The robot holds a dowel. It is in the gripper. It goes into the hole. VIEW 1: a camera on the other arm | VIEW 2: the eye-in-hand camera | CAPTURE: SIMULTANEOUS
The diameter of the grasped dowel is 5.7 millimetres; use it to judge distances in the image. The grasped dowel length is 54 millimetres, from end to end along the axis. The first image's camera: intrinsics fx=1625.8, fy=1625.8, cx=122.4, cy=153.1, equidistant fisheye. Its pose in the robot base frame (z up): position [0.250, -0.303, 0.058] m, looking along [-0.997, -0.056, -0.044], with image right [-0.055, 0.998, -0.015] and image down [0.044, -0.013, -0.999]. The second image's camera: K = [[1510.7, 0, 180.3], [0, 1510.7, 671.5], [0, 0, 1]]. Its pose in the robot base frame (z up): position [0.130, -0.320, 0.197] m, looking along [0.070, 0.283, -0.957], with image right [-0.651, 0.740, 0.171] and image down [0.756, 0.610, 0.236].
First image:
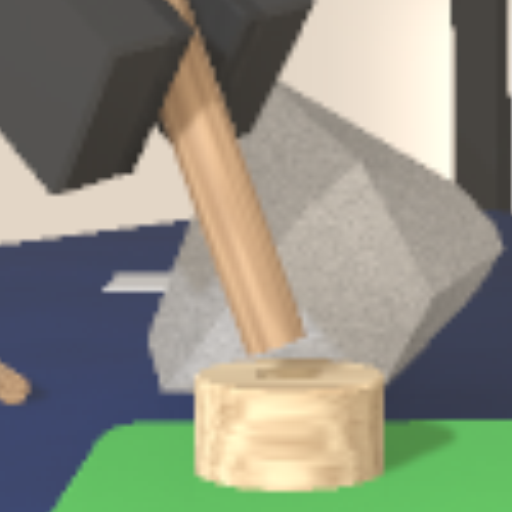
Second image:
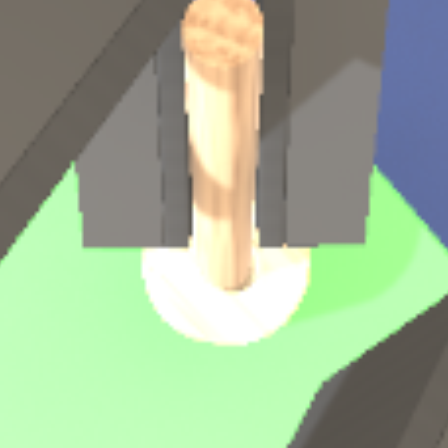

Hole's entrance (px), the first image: (289, 373)
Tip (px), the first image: (276, 345)
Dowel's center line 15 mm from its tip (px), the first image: (220, 187)
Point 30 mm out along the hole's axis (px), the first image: (286, 40)
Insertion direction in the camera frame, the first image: [0.02, 1.00, 0.04]
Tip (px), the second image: (224, 263)
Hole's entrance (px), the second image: (233, 263)
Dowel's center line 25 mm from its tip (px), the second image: (223, 178)
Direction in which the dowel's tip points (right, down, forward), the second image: [0.03, 0.03, 1.00]
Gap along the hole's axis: 0.28 cm
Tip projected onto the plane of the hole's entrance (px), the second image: (218, 263)
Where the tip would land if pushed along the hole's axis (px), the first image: (276, 376)

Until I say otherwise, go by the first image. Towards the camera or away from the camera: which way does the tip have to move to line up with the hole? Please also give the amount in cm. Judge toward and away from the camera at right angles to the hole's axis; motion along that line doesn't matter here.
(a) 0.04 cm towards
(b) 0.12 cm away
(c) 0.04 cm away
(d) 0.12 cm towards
b

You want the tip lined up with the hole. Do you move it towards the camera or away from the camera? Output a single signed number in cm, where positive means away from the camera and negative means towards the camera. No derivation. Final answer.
0.12

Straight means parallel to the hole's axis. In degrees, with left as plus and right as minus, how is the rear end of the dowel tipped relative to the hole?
+19°

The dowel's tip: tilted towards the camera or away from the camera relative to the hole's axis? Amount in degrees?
4° towards

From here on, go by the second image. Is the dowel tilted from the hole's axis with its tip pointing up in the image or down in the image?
Down

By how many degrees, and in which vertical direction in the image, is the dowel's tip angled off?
16° down

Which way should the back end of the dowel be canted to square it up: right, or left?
It should be canted right.

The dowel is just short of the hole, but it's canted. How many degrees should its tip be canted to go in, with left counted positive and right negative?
+11°
